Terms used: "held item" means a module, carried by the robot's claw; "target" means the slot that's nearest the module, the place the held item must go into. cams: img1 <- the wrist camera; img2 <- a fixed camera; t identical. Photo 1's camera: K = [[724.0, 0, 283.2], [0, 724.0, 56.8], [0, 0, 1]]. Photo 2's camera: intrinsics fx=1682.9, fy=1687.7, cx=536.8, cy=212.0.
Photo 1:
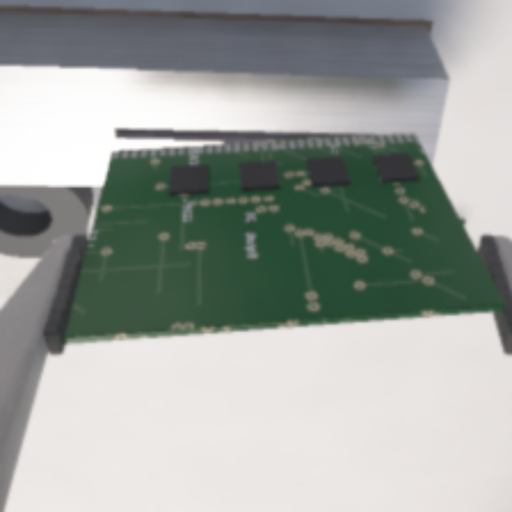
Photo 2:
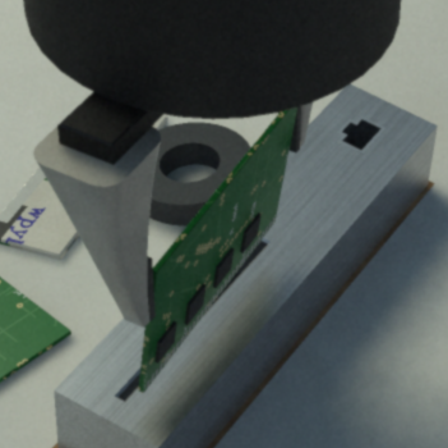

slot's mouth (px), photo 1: [263, 137]
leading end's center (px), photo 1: [265, 143]
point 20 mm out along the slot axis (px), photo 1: [264, 193]
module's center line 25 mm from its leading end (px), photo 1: [274, 210]
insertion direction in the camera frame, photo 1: [-0.04, -0.49, 0.87]
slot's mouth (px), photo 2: [196, 315]
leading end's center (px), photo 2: [209, 302]
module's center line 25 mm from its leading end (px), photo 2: [218, 249]
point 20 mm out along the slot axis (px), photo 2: [197, 267]
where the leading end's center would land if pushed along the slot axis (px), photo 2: [209, 322]
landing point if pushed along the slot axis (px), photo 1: [265, 121]

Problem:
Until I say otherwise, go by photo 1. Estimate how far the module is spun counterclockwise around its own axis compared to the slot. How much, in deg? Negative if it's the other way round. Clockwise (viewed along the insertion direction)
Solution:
+3

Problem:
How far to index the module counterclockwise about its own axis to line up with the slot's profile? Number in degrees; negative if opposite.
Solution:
-3

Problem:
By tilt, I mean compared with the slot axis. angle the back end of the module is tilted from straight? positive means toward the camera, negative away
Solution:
+6°

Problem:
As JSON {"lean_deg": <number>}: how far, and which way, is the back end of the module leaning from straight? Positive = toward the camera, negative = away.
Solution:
{"lean_deg": 6}

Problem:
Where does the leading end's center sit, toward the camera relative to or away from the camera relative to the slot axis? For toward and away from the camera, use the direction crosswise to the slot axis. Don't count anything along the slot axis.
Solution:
toward

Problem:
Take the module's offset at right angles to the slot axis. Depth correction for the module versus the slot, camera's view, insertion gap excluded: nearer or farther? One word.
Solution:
farther

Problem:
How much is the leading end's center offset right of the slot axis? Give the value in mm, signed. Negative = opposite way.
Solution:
+0.6

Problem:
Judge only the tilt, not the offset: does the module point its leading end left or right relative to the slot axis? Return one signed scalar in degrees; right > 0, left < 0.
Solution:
-3

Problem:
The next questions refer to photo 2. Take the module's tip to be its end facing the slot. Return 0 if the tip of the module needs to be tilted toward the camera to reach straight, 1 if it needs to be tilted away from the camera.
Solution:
0
